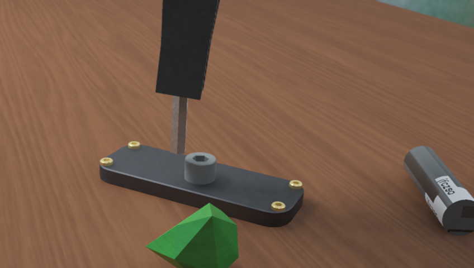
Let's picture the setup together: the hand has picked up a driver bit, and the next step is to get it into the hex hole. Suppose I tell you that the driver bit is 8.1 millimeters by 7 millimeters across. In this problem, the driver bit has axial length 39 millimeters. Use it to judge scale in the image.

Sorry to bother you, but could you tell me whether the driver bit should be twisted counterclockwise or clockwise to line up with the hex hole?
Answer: Clockwise
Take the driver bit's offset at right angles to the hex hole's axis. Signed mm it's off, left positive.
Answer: 11 mm
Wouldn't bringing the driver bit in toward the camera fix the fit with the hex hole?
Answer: No
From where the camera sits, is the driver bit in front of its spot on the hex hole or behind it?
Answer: in front
